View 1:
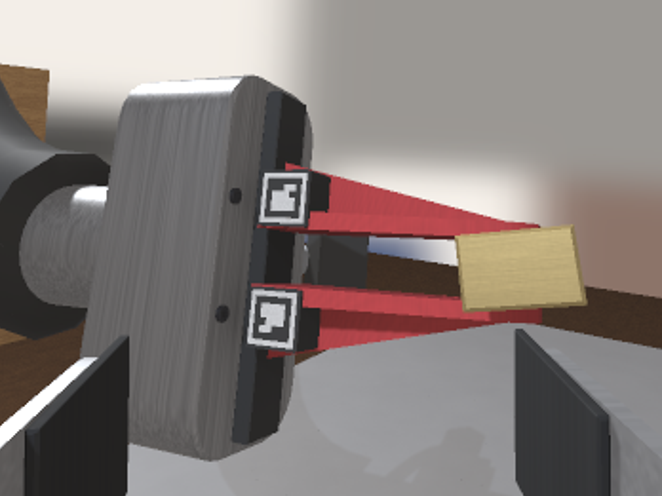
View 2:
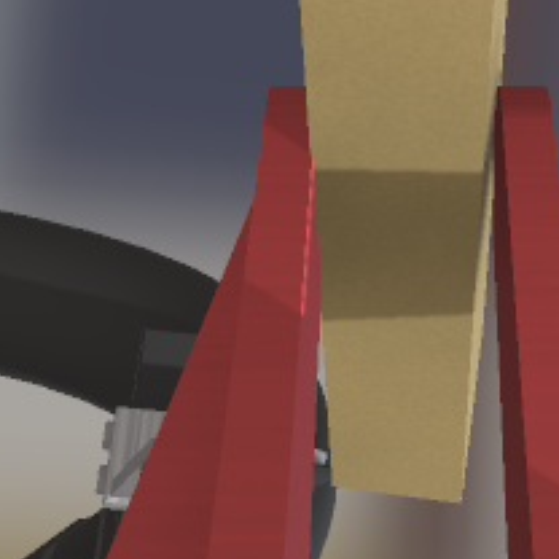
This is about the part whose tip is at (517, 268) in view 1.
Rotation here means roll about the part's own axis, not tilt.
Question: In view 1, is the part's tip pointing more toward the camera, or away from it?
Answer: Toward
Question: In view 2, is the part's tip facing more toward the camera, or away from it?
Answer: Away
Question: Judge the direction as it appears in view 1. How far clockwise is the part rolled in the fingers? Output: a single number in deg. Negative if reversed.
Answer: -8
